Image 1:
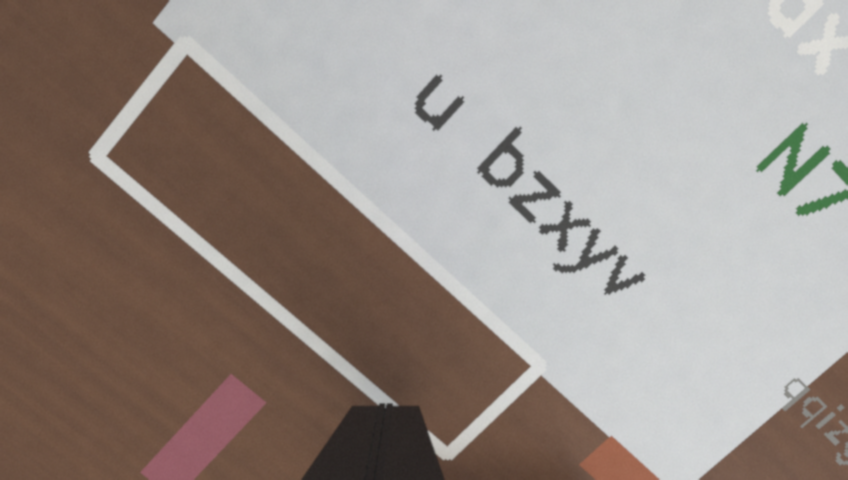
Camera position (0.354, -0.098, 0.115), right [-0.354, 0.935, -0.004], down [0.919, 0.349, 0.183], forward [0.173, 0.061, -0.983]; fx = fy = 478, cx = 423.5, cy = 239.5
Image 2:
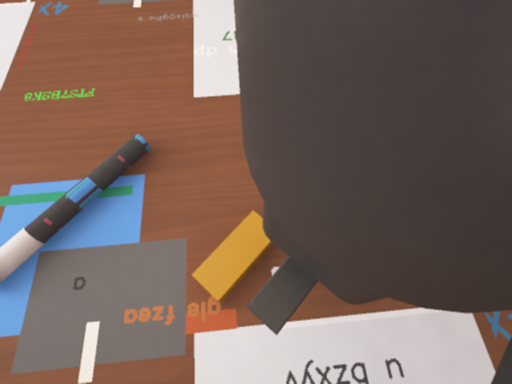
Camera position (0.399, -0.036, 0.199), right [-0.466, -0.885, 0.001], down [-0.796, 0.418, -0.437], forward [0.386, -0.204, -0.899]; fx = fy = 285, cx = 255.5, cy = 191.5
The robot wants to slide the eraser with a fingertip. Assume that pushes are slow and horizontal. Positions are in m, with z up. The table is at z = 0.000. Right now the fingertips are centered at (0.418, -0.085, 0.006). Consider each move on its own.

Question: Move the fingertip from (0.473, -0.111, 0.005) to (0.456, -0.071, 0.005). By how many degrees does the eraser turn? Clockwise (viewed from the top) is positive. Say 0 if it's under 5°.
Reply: 0

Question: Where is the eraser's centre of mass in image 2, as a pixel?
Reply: (237, 254)

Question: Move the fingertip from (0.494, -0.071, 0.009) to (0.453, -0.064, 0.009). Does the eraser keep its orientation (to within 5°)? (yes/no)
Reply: no

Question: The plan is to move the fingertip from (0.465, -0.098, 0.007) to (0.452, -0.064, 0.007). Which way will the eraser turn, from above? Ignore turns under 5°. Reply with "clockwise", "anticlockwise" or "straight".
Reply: straight

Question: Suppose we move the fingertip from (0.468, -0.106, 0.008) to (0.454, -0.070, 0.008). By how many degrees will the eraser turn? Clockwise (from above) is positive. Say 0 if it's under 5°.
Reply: 0

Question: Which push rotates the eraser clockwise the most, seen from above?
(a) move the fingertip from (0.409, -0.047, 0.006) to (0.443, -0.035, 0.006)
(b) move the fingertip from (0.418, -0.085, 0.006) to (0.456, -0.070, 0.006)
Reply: (a)

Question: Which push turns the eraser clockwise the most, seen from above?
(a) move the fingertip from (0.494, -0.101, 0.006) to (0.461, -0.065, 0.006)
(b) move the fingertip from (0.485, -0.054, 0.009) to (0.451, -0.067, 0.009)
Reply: (b)

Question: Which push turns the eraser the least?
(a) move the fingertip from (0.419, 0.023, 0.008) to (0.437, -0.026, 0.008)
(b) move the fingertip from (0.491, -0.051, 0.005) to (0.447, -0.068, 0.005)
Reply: (a)
